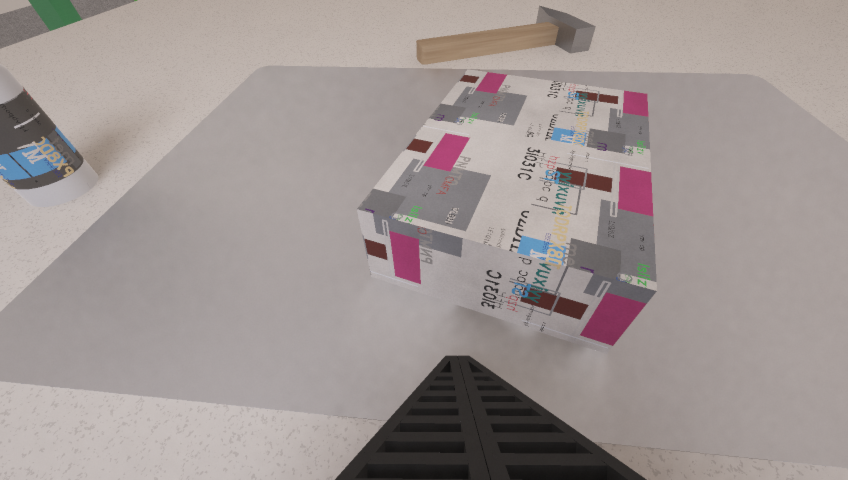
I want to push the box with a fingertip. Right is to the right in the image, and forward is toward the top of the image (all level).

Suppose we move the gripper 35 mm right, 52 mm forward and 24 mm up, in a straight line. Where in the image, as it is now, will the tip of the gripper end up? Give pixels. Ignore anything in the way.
(528, 227)

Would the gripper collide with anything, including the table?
Yes.
